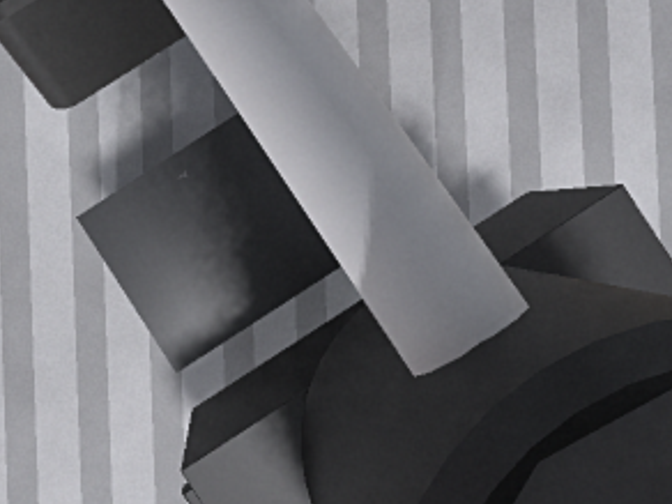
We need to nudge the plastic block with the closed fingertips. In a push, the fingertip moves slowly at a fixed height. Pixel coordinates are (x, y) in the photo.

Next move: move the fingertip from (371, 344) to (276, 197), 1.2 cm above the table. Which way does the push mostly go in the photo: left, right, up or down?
up

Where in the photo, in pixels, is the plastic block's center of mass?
(218, 233)

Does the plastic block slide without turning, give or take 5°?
No
